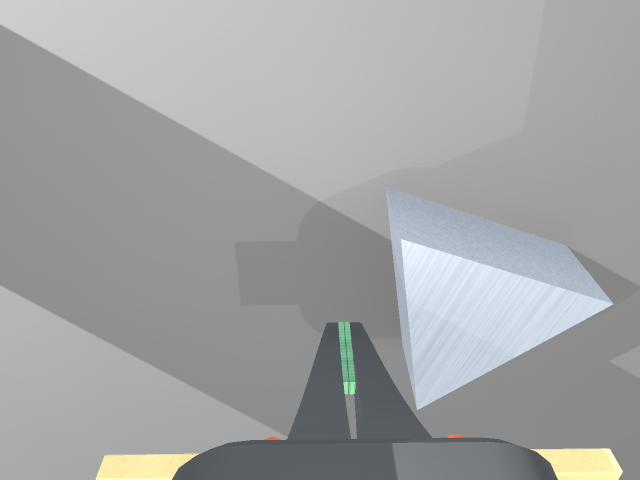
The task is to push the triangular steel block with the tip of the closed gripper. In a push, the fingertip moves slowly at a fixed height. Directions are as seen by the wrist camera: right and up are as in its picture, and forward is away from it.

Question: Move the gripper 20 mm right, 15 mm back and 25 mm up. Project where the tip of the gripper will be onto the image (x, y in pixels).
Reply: (421, 246)

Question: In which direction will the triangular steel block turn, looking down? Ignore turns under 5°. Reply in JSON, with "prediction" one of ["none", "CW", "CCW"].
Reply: {"prediction": "CW"}
